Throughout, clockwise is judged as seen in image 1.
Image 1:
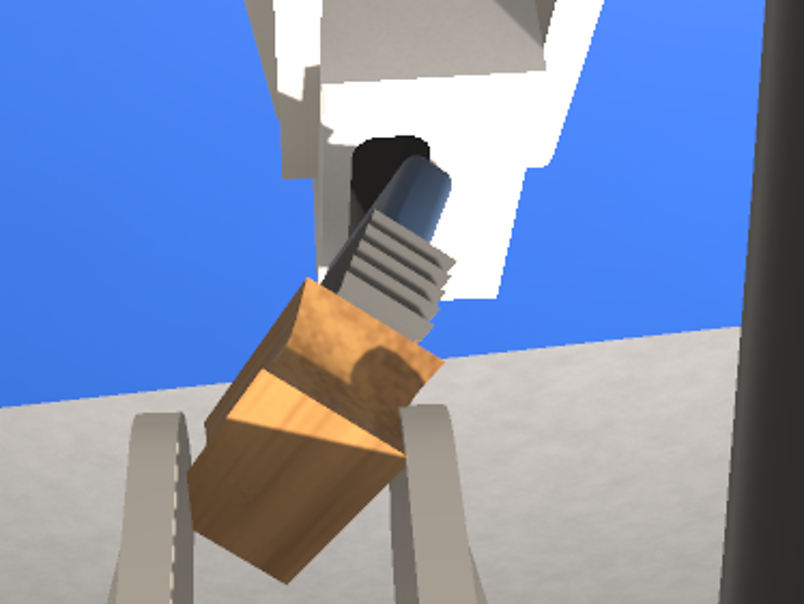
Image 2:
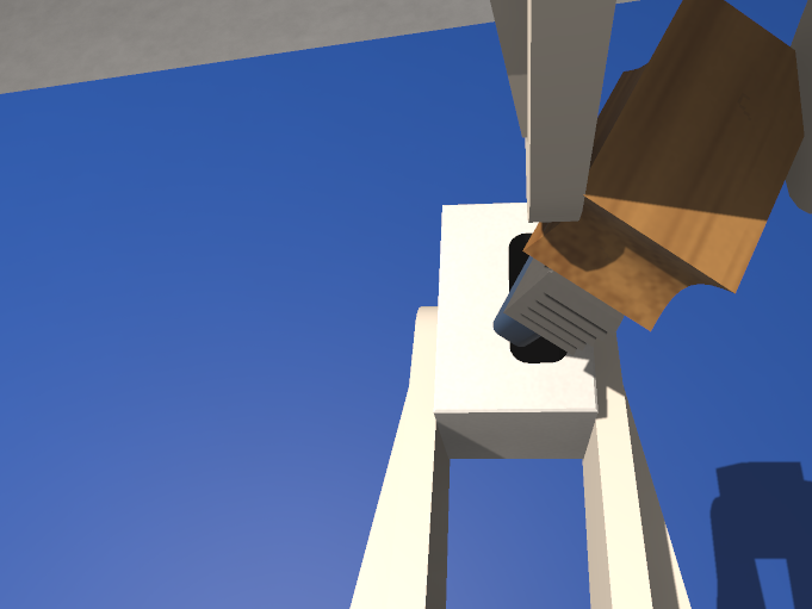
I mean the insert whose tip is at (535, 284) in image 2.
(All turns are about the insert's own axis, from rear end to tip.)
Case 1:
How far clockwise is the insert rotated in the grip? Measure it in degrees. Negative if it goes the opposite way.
29
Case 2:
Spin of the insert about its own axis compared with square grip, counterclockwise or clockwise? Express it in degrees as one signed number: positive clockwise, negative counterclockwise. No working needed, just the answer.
29
